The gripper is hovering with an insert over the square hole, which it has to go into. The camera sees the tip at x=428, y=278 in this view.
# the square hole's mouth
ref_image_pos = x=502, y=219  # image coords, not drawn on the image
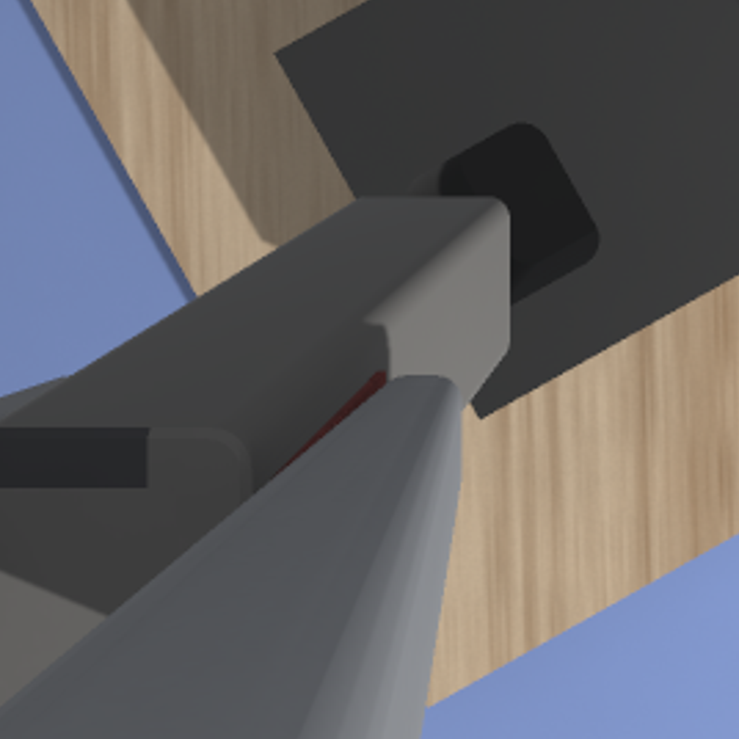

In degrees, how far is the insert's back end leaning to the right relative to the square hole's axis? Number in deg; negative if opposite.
0
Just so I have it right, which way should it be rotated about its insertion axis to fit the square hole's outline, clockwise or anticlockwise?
Anticlockwise
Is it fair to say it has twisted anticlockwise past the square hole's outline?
No
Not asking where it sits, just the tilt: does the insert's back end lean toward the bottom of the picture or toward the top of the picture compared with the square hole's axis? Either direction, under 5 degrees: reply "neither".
neither
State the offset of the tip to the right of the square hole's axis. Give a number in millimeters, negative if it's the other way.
-1.1
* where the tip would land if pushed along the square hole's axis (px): x=494, y=217
